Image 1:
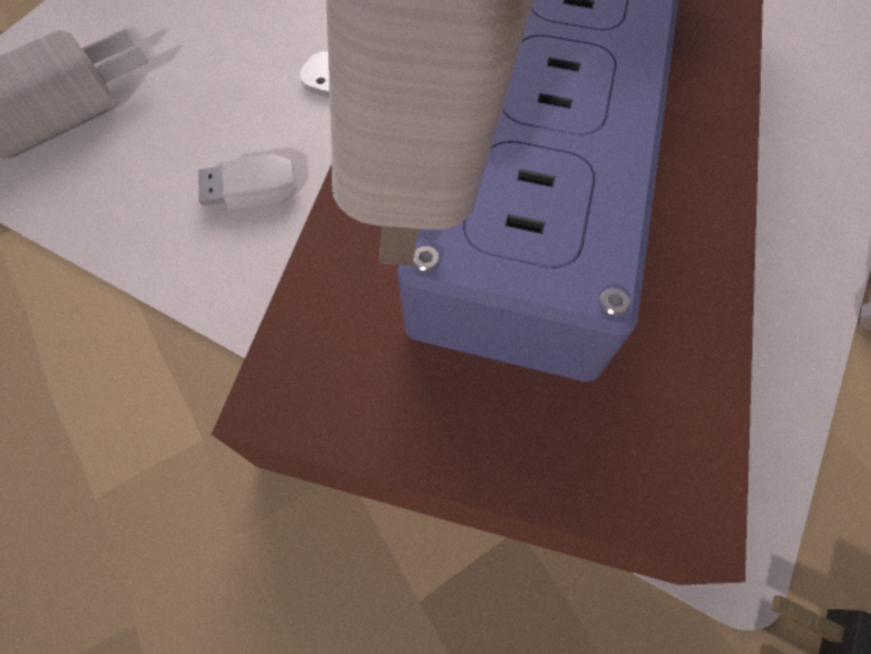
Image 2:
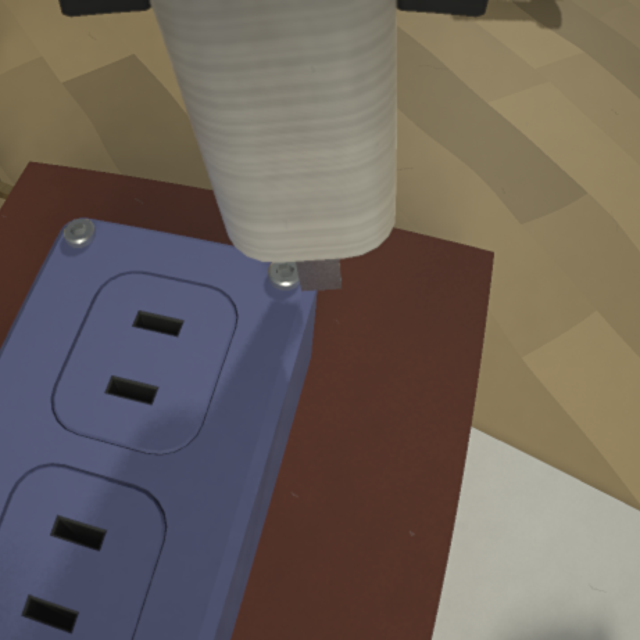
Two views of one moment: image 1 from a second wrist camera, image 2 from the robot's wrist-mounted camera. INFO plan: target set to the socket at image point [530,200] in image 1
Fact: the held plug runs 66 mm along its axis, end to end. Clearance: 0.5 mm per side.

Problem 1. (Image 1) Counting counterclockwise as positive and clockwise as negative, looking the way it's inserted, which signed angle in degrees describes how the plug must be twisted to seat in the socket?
-15°
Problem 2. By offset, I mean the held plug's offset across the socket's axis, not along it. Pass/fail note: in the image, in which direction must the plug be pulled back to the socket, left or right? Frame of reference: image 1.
Right
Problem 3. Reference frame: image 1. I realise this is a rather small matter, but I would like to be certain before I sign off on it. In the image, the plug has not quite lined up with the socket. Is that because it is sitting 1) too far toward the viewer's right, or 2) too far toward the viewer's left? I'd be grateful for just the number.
2
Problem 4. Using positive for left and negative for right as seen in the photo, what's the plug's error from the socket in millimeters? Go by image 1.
+26.7 mm
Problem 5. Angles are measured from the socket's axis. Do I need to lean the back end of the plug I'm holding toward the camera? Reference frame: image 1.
Yes.
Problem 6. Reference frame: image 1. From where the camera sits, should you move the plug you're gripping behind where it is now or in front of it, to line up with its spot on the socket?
Behind
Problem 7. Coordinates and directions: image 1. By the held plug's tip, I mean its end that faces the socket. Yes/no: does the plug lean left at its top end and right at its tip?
no
